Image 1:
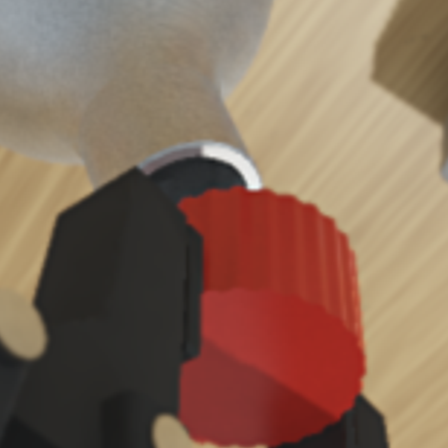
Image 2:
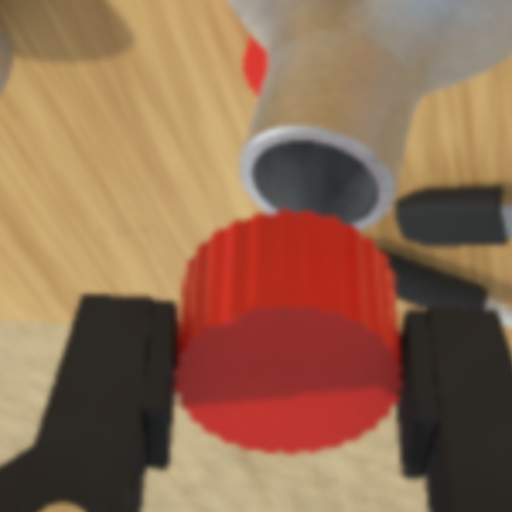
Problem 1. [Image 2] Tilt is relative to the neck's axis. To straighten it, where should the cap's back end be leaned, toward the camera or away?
It should be leaned away from the camera.

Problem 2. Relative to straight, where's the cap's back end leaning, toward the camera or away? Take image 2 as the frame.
It's leaning toward the camera.

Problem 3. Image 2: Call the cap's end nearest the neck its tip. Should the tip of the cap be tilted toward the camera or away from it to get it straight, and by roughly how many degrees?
Toward the camera, 15°

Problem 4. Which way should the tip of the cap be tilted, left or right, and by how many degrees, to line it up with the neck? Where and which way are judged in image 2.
Right, 11 degrees

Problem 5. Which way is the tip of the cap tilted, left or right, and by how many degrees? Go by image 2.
Left, 11 degrees

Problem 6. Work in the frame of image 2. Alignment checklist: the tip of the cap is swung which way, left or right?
left

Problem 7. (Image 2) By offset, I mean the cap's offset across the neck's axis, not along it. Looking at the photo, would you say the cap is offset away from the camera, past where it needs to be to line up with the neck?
Yes

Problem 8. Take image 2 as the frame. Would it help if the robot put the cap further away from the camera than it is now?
No

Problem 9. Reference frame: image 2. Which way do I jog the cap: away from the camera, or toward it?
toward
